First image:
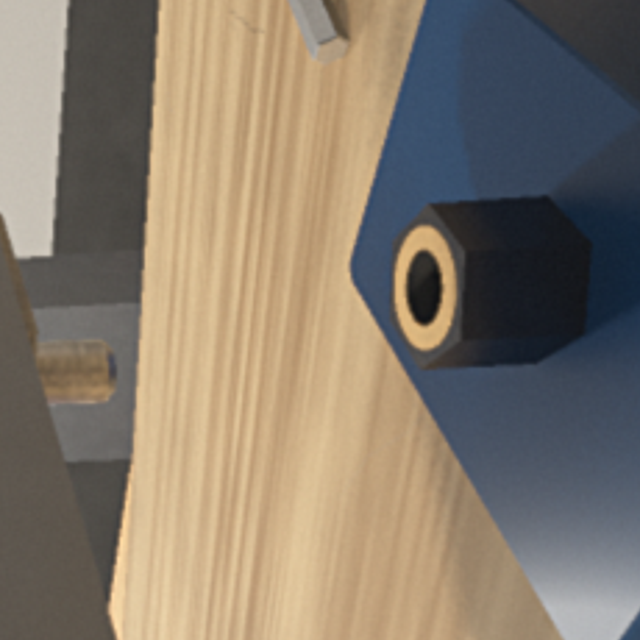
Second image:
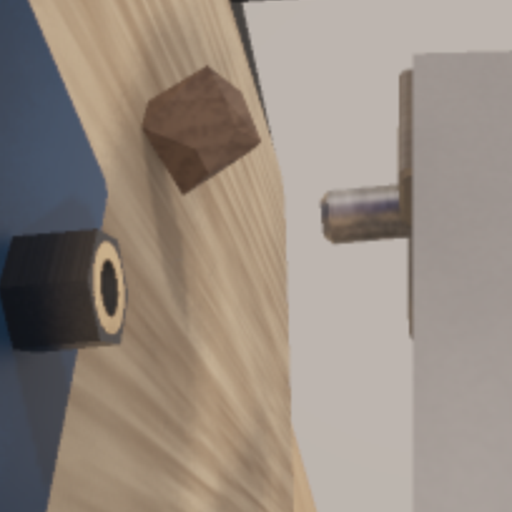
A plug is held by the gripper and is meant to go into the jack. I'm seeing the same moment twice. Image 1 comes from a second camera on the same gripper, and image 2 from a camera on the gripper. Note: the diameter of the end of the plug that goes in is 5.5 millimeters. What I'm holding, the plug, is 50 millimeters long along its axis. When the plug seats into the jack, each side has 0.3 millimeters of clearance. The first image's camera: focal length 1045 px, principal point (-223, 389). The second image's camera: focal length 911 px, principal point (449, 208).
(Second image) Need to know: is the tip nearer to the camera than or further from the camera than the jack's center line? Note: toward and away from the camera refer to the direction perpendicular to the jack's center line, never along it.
Nearer

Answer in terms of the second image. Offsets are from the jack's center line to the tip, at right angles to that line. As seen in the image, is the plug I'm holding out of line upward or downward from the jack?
upward

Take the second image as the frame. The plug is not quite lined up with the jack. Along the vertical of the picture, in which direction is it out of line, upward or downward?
Upward
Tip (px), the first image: (112, 370)
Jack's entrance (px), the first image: (424, 287)
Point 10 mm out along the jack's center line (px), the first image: (291, 295)
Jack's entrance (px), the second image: (109, 287)
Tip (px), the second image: (322, 218)
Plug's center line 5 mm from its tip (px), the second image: (372, 213)
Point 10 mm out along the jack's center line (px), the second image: (205, 279)
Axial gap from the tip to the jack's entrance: 23.2 mm
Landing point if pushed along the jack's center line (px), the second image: (88, 239)
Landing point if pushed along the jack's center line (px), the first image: (396, 356)
